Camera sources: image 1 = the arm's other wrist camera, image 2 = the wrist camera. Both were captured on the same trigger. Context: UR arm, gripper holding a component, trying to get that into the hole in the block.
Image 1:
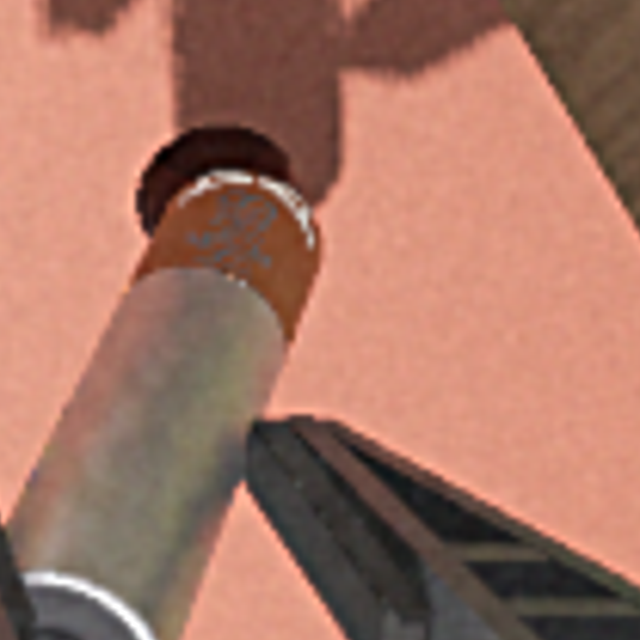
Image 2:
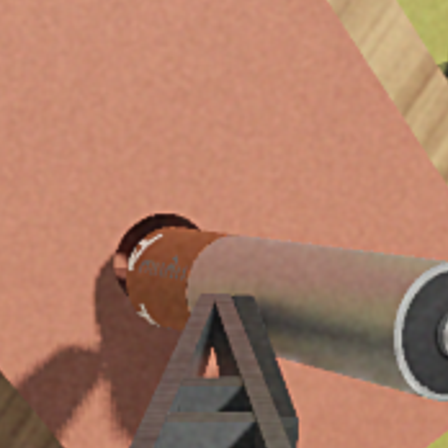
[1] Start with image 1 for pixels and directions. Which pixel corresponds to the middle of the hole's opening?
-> [217, 199]
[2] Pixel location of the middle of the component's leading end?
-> [241, 241]
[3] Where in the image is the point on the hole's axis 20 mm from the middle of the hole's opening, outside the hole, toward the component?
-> [233, 319]
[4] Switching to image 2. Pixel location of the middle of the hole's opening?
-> [162, 261]
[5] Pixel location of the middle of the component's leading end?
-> [169, 276]
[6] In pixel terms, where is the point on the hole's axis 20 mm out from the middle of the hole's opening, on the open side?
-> [215, 310]
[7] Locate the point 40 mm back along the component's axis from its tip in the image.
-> [419, 325]
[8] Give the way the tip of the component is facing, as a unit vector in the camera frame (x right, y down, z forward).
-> [-0.41, -0.09, 0.91]
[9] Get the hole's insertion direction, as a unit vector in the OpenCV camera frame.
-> [-0.19, -0.24, 0.95]
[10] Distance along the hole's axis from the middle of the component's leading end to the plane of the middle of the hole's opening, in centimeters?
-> 0.71 cm
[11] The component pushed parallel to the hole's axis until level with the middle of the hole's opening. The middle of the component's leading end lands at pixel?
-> [152, 260]
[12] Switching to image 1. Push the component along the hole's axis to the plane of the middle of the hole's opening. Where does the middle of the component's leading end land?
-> [235, 202]
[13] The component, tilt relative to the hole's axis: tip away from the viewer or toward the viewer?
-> toward
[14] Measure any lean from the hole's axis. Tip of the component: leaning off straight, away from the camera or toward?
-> Toward
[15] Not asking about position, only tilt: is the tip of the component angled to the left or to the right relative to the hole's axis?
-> right
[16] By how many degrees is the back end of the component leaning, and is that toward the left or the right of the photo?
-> 15°, toward the left.
